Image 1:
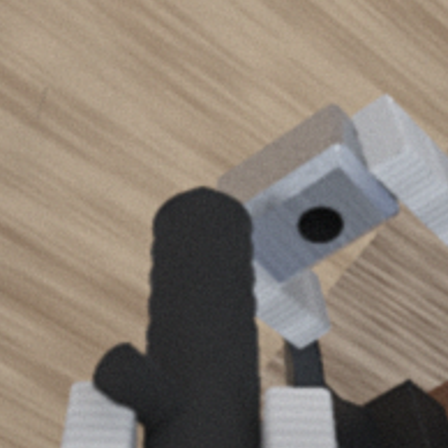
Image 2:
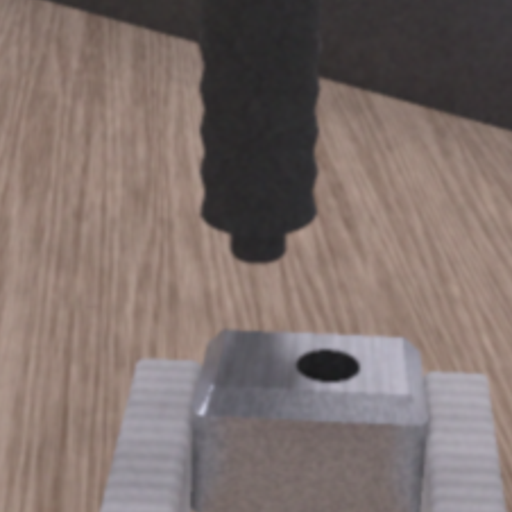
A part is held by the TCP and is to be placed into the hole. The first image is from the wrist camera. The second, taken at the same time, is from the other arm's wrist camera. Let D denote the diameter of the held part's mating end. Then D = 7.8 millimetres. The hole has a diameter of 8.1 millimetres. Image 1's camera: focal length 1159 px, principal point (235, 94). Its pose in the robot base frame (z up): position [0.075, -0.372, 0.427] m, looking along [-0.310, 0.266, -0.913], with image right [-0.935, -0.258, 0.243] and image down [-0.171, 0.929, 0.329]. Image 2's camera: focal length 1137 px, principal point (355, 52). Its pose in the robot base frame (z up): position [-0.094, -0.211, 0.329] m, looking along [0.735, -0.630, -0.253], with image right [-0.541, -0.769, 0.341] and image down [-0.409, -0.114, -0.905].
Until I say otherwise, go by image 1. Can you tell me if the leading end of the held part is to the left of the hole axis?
Yes
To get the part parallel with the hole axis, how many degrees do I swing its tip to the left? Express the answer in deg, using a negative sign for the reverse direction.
-0.8
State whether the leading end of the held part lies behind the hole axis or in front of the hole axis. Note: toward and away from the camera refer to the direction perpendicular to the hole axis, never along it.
In front
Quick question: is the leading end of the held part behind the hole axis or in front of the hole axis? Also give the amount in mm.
9.7 mm in front
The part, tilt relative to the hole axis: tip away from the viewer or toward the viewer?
Toward
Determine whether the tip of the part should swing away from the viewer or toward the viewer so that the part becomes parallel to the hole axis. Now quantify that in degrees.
3.3 degrees away
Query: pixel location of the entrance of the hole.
(320, 225)
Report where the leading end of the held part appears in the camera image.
(202, 204)
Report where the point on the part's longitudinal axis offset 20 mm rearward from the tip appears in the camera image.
(202, 287)
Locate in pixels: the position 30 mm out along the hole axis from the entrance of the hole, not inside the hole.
(334, 343)
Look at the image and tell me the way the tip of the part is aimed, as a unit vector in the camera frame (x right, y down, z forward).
[-0.02, -0.54, 0.84]
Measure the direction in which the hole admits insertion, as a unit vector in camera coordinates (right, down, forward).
[-0.01, -0.49, 0.87]
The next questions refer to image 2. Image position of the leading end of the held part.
(258, 251)
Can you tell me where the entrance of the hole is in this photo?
(328, 365)
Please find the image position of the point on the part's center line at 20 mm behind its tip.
(259, 116)
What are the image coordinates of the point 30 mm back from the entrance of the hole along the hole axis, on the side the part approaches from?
(340, 136)
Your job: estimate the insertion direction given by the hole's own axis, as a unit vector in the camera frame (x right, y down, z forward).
[-0.06, 0.97, 0.25]
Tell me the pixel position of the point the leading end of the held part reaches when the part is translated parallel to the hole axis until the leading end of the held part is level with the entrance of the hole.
(257, 290)
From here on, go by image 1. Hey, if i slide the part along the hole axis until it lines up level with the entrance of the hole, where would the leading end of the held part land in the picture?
(203, 183)
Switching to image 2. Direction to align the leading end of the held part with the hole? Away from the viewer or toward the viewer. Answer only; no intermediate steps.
Toward
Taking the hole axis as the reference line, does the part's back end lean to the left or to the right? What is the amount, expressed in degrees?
1.3 degrees left
